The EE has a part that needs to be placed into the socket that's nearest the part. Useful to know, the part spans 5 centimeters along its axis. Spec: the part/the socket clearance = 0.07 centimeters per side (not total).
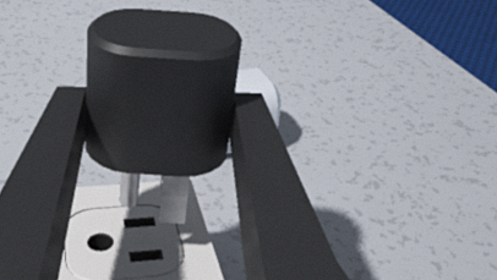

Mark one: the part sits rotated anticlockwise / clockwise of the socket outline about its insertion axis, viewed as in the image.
clockwise

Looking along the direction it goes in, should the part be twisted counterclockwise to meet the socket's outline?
Yes.

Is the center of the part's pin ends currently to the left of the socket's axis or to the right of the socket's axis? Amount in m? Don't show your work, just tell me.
0.007 m right

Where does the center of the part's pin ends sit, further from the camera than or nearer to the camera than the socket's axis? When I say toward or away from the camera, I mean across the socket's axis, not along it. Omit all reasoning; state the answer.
further

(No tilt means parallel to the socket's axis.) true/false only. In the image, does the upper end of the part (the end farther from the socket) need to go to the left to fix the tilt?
true

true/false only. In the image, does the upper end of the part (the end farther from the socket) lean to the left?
false

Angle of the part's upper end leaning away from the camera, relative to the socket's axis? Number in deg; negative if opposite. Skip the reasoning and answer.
-1
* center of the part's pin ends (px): x=151, y=203
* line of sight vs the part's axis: 50°
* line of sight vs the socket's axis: 49°
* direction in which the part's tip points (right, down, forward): [-0.07, 0.89, 0.45]
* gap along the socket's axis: 0.011 m
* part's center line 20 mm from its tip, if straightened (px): x=154, y=137
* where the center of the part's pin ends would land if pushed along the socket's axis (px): x=150, y=237
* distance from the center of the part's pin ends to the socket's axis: 0.007 m
